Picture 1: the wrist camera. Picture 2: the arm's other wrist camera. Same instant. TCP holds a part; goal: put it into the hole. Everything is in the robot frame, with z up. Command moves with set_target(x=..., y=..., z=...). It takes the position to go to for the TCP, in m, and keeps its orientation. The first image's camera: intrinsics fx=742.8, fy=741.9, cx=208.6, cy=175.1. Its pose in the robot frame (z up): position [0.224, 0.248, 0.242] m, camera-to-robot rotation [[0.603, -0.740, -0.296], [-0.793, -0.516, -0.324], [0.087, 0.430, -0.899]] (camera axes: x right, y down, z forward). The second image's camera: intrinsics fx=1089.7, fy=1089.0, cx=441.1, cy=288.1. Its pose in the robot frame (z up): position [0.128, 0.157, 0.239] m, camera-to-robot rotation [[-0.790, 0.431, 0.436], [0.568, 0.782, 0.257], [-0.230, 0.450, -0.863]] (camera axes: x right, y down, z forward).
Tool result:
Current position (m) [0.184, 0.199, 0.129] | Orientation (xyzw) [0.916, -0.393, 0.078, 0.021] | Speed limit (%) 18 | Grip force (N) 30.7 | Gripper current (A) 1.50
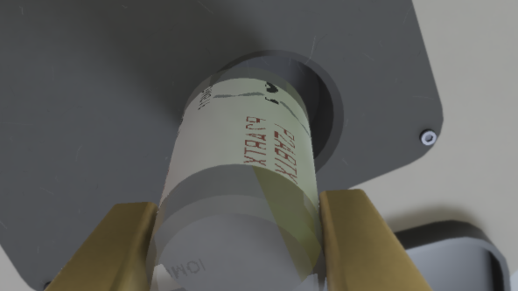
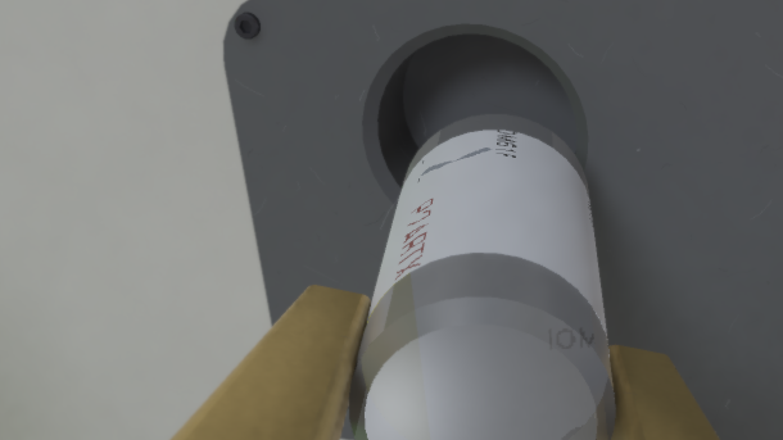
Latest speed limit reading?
18%
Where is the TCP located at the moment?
[0.184, 0.199, 0.129]
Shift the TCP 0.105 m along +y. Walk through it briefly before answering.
Now at [0.184, 0.199, 0.129]
Move by [0.000, 0.105, 0.000]
x: 0.184 + 0.000 = 0.184
y: 0.199 + 0.105 = 0.304
z: 0.129 + 0.000 = 0.129
Answer: set_target(x=0.184, y=0.304, z=0.129)
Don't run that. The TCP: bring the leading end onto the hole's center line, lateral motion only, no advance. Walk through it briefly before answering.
Now at [0.184, 0.199, 0.129]
Move by [0.001, -0.008, 0.000]
x: 0.184 + 0.001 = 0.185
y: 0.199 - 0.008 = 0.191
z: 0.129 + 0.000 = 0.129
Answer: set_target(x=0.185, y=0.191, z=0.129)
